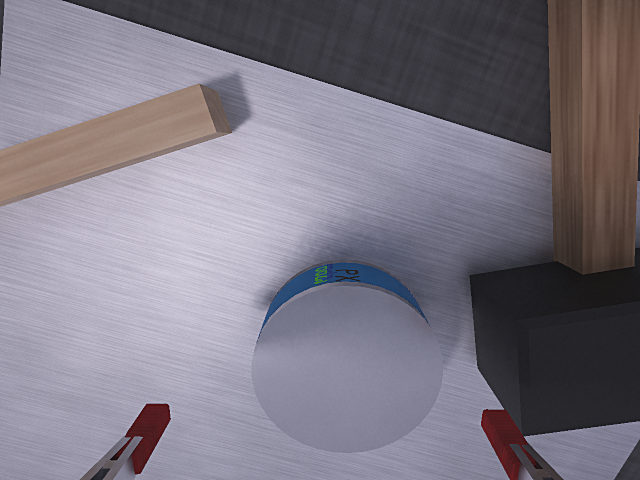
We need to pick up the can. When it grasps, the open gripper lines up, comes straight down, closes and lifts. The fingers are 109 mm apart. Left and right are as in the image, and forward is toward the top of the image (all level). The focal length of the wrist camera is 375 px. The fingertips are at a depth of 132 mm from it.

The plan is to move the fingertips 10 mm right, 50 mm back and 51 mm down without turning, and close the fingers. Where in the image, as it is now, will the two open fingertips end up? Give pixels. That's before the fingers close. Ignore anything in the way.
(239, 422) and (450, 426)

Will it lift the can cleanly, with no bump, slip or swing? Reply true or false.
false
